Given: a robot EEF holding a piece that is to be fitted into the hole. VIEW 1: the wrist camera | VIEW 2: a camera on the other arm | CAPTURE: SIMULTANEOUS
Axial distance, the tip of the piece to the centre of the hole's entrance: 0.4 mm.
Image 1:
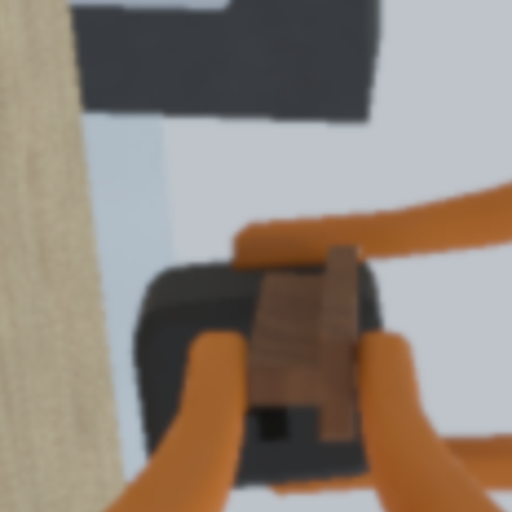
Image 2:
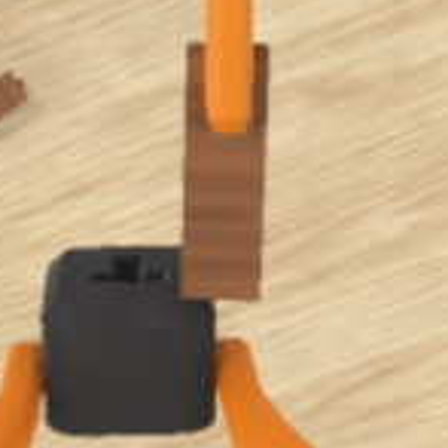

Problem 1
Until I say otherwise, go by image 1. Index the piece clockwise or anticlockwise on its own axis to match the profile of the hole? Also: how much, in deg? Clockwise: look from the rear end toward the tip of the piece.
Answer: Anticlockwise, 6°
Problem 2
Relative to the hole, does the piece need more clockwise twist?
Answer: No.
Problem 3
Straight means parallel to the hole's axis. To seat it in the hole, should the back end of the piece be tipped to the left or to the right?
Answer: right
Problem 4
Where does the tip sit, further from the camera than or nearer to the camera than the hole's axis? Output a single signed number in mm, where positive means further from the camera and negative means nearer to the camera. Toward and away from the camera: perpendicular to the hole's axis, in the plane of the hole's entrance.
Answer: -12.9
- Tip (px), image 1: [312, 289]
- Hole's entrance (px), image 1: [239, 401]
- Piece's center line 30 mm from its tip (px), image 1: [299, 384]
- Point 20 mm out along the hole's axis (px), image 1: [232, 477]
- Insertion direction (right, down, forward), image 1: [-0.01, -0.22, 0.97]
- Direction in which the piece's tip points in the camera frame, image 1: [0.03, -0.20, 0.98]
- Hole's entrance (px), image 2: [127, 268]
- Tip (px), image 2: [221, 288]
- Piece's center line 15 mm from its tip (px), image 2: [224, 171]
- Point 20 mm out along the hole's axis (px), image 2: [123, 120]
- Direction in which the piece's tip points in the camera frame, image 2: [-0.01, 0.96, 0.26]
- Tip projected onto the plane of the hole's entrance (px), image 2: [221, 291]
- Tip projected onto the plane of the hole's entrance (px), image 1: [311, 288]
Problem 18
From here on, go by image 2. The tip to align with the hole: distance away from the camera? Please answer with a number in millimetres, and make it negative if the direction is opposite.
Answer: 8.5
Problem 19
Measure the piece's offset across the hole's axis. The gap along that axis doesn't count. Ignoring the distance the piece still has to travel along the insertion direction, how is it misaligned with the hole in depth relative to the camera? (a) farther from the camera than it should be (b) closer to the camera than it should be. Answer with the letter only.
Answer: b
